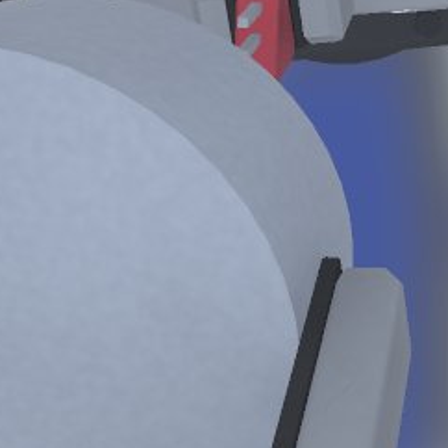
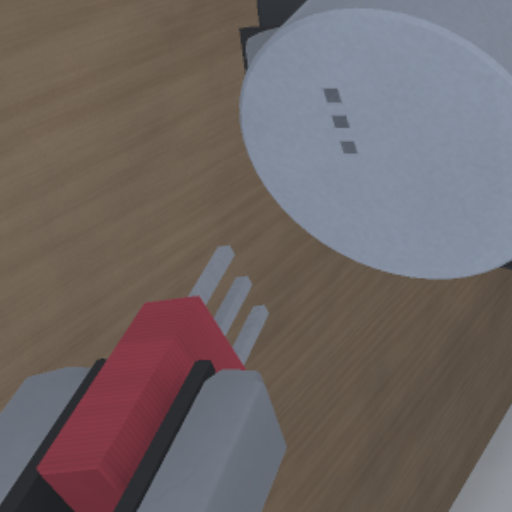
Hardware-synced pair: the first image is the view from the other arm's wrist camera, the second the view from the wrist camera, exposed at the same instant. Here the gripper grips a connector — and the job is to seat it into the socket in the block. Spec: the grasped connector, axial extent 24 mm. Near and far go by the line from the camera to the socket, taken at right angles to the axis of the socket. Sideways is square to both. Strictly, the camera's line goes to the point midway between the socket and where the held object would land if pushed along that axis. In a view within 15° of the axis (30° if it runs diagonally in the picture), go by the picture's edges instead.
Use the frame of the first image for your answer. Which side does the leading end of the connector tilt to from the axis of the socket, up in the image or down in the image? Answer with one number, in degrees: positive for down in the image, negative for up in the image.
5
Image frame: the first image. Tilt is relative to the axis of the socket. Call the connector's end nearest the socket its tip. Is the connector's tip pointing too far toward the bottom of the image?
Yes
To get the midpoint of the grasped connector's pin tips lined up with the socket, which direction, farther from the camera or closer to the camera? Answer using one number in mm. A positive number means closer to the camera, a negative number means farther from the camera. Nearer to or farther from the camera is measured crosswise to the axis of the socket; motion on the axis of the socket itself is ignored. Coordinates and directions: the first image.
1.6
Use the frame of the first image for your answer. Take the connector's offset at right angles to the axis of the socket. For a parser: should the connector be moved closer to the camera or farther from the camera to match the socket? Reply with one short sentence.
It should be moved closer to the camera.
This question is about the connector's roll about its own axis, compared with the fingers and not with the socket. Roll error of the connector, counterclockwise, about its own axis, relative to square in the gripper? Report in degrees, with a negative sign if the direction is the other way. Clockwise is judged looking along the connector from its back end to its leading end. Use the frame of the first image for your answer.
11
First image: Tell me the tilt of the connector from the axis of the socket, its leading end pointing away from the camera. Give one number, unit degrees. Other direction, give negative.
-5
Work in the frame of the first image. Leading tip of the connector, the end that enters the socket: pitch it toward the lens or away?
Away
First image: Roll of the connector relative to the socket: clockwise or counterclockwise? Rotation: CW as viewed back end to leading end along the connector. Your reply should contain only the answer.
Counterclockwise
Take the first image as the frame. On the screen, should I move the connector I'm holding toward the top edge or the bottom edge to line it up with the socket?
bottom
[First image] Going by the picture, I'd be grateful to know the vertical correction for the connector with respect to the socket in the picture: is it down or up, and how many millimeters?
Down, 4.0 mm
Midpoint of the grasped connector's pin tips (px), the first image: (241, 56)
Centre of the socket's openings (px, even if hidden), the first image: (171, 175)
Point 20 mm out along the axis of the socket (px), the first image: (253, 99)
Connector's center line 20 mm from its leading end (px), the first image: (273, 16)
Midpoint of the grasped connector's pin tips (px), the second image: (244, 281)
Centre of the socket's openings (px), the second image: (339, 123)
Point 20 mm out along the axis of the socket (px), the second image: (259, 233)
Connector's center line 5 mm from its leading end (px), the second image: (222, 321)
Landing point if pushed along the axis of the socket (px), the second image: (366, 107)
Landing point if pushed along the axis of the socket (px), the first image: (118, 149)
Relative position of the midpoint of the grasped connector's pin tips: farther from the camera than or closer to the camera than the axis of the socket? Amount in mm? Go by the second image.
Closer, 4.1 mm
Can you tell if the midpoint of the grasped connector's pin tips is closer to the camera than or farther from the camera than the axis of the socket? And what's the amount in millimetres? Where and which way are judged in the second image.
Closer, 4.1 mm
